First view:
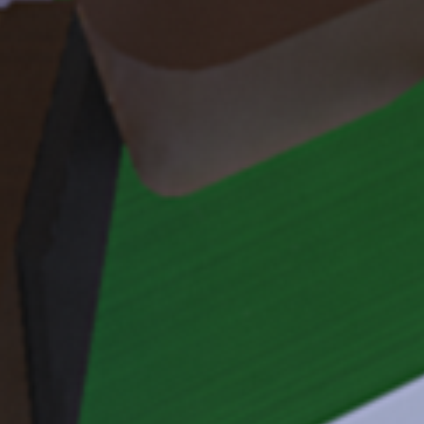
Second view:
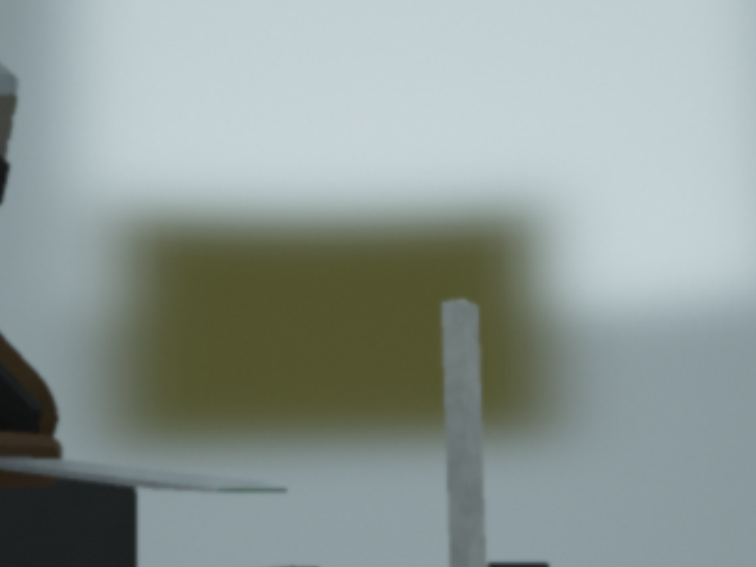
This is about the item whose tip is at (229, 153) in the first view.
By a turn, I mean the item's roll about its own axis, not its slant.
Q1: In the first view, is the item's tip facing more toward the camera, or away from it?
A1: Away
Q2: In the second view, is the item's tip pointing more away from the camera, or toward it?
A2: Toward
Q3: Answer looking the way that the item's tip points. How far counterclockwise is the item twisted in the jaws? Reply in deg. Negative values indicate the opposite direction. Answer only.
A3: 23
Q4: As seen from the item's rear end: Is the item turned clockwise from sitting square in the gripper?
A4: No
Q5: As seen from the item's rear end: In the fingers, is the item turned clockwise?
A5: No
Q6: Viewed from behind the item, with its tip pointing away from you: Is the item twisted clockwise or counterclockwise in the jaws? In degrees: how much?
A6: 23 degrees counterclockwise
